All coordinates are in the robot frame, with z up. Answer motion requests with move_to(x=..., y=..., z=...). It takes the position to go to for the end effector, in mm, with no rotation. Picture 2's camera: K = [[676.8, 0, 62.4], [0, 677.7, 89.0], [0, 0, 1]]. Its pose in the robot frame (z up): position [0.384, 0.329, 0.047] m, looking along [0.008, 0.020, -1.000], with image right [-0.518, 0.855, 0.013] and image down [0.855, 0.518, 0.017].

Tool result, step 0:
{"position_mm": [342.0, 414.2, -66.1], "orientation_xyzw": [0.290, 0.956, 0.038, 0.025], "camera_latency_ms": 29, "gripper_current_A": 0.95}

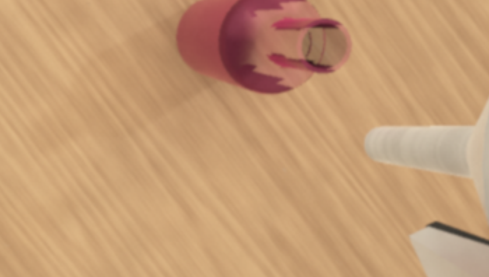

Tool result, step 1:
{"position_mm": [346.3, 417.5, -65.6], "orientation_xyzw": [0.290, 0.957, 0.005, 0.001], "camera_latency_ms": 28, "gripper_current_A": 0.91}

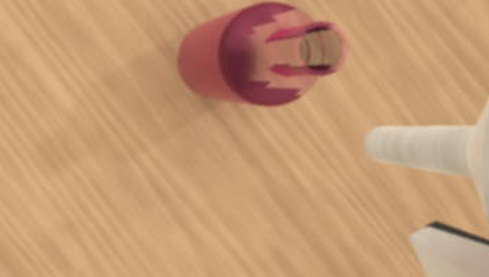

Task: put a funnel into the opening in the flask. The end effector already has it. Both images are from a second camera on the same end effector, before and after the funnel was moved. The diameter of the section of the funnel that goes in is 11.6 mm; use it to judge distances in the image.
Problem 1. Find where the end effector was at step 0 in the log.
[342.0, 414.2, -66.1]

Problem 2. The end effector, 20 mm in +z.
move_to(x=346.3, y=417.5, z=-45.6)

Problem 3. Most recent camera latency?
28 ms

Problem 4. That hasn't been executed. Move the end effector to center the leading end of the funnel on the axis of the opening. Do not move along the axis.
move_to(x=330.8, y=393.2, z=-65.6)
